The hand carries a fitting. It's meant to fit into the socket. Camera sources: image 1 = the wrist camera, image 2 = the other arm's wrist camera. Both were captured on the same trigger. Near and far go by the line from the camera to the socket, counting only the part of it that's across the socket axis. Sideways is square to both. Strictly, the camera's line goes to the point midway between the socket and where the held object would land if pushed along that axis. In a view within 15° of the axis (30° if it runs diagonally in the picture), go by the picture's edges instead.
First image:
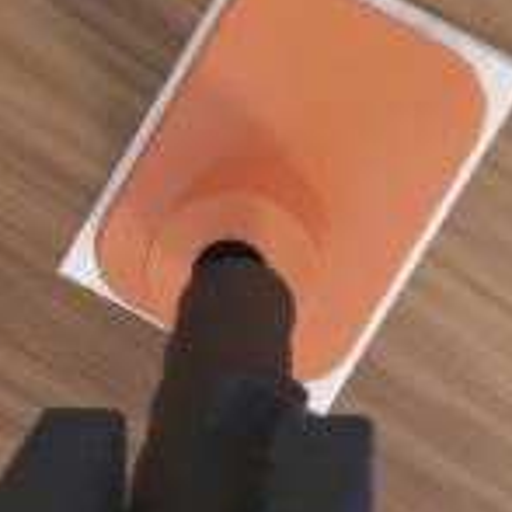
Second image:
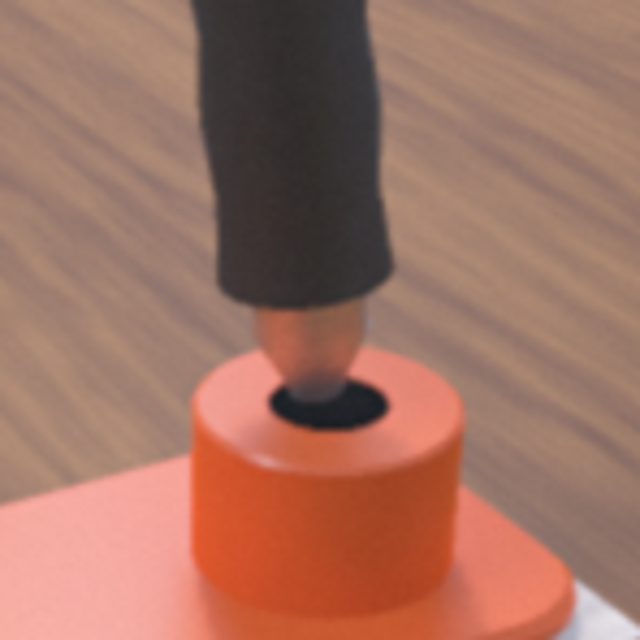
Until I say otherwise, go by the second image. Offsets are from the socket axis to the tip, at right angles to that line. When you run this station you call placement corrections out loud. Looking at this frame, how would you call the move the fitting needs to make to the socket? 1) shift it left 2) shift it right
2
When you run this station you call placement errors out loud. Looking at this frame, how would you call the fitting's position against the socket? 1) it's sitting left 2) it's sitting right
1
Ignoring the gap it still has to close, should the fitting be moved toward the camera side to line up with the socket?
Yes
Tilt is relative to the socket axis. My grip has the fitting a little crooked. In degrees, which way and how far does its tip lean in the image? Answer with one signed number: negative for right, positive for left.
-7.3°
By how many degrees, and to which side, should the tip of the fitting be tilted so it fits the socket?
7.3° to the left
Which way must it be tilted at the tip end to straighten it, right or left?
left
